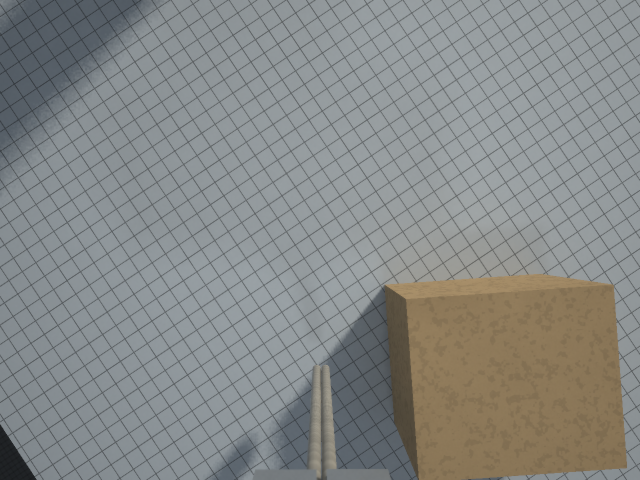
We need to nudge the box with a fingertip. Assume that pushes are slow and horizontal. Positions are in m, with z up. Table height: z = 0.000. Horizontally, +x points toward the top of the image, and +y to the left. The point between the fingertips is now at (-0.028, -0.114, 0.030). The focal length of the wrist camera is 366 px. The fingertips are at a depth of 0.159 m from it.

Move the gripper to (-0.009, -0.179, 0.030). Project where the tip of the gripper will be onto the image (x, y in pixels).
(471, 334)

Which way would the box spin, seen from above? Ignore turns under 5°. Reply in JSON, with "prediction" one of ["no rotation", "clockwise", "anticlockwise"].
{"prediction": "clockwise"}

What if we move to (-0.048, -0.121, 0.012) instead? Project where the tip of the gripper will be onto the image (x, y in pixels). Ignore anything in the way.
(335, 405)

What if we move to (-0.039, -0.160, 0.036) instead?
(432, 409)
